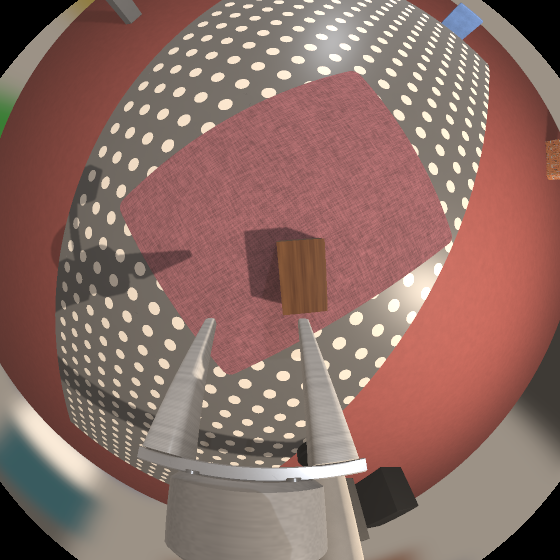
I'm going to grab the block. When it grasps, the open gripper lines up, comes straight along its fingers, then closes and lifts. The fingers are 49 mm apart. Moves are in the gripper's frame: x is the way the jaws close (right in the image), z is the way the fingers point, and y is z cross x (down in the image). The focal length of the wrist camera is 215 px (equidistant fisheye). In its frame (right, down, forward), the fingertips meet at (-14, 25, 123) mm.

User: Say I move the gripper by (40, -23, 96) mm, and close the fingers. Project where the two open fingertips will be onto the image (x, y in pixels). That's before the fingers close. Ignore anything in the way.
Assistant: (280, 222) and (334, 223)

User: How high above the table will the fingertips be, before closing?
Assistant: 30 mm

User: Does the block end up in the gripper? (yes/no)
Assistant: no

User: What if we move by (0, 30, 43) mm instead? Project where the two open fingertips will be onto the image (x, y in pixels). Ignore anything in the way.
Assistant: (233, 307) and (291, 306)
